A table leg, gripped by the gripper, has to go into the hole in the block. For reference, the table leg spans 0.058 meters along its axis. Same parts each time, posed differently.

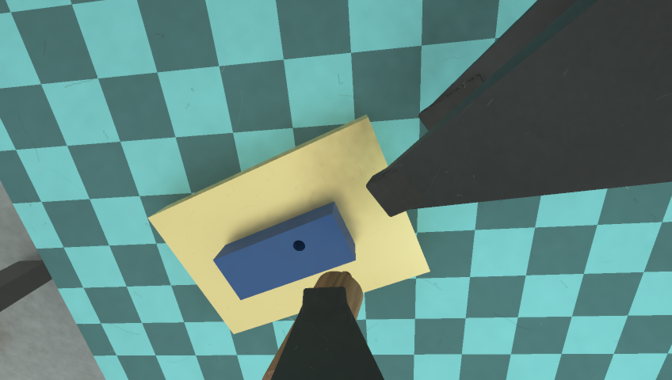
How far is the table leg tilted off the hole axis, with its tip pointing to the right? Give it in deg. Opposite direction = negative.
14
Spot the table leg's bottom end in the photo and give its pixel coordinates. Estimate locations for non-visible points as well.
[346, 275]

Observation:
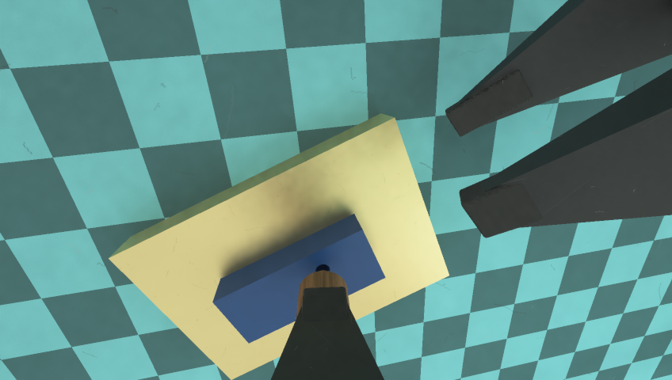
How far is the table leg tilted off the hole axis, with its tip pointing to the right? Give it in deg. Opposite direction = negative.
6
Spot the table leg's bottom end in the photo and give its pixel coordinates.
[322, 274]

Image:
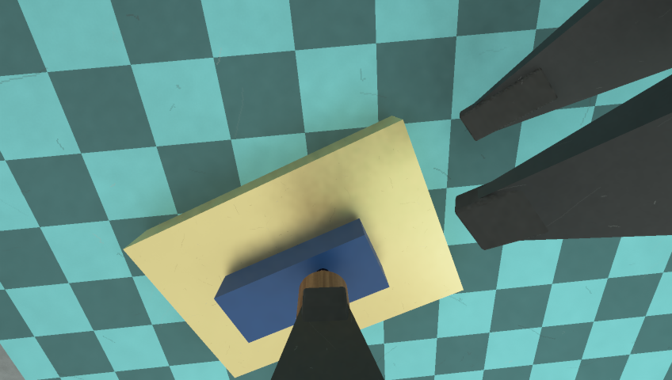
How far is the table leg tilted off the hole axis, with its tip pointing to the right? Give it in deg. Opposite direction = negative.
0
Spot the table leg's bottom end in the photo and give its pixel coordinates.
[322, 274]

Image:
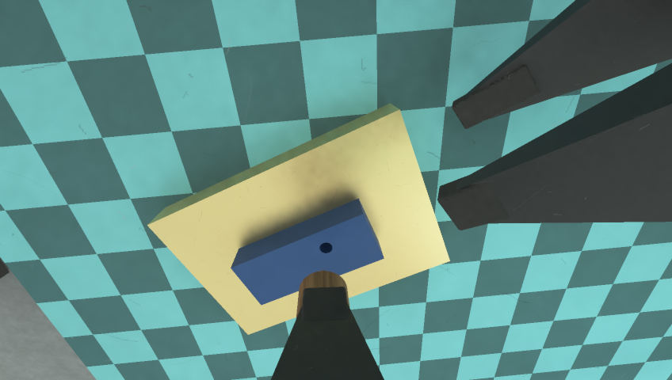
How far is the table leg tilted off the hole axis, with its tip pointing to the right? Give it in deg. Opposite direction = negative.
0
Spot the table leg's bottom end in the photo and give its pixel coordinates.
[322, 274]
